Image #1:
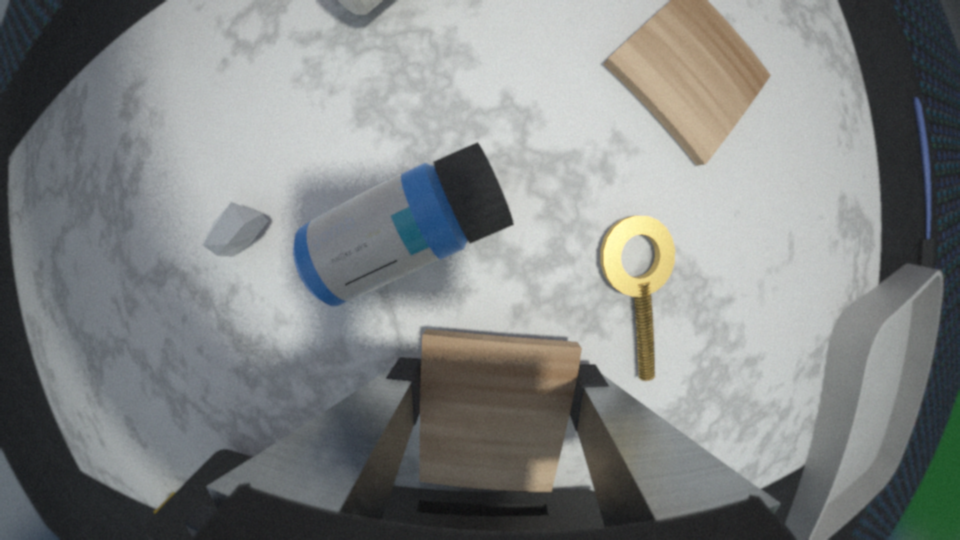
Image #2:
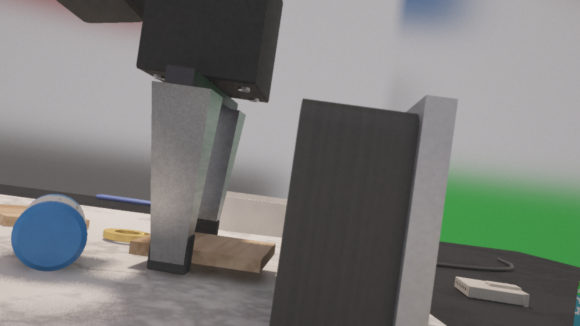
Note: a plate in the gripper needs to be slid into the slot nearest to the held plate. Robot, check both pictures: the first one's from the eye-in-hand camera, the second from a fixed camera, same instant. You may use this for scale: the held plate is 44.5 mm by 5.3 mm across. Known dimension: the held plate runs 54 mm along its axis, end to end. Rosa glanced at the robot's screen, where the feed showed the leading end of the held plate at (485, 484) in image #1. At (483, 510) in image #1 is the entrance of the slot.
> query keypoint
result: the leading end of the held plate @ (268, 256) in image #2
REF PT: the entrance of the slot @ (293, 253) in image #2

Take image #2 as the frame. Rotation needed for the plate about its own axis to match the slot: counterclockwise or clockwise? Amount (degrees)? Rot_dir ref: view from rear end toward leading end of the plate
counterclockwise, 2 deg
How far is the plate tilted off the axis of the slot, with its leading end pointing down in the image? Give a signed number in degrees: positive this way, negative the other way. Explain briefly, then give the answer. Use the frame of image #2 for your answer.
Leading end at (268, 256)
50 mm back along its center line: (157, 241)
If it were straight, that would be at (156, 239)
The difference has a component of 1.2 px down in the image
At about 2.3 px/mm, that's 1.2 / 2.3 = 0.5 mm
Its rear end leans asin(0.5 / 50) = 1° that way, so its leading end points up in the image
So: -1
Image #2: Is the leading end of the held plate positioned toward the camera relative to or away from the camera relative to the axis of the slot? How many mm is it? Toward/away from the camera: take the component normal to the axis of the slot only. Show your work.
Image #2: leading end at (268, 256), slot at (293, 253)
Image #1: leading end at (485, 484), slot at (483, 510)
Let g be the gap along the axis, d the offset away from image #2's camera, and s the offset downward in image #2
s ≈ 2.9 mm
In image #2 it looks 10.5 mm out along the axis: 1.0 g - 0.03 d = 10.5
In image #1 it looks 0.3 mm across the axis (right is positive): 0.98 d - 0.19 s = 0.3
Solving: g = 10.5 mm, d = 0.9 mm
So: away, 0.9 mm
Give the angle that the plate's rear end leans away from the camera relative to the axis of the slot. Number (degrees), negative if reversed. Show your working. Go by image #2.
Leading end at (268, 256)
50 mm back along its center line: (157, 241)
If it were straight, that would be at (156, 239)
The difference has a component of 1.4 px away from the camera
At about 0.65 px/mm, that's 1.4 / 0.65 = 2.2 mm
Its rear end leans asin(2.2 / 50) = 3° that way, so its leading end points toward the camera
So: 3
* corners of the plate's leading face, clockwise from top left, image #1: (422, 472), (549, 482), (551, 492), (419, 481)
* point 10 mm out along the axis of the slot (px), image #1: (484, 490)
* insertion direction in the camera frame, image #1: [-0.04, 0.99, 0.16]
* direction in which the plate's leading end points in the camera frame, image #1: [-0.08, 0.99, 0.14]
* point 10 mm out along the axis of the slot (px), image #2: (270, 250)
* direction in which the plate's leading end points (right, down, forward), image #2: [0.99, 0.12, -0.10]
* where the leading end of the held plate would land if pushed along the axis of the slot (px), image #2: (292, 260)
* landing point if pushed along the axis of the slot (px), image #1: (484, 504)
